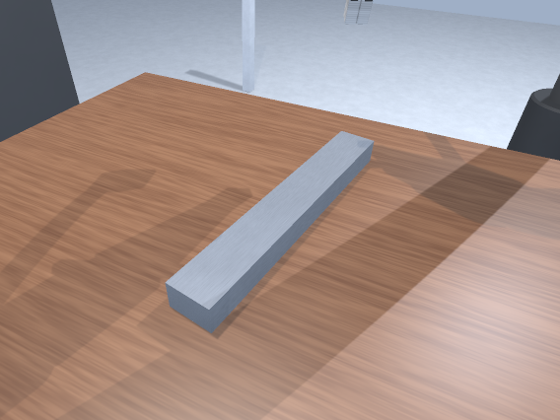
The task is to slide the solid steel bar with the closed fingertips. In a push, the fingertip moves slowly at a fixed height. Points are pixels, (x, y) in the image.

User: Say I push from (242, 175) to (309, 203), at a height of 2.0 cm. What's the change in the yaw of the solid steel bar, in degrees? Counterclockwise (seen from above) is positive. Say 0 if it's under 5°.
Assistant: -13
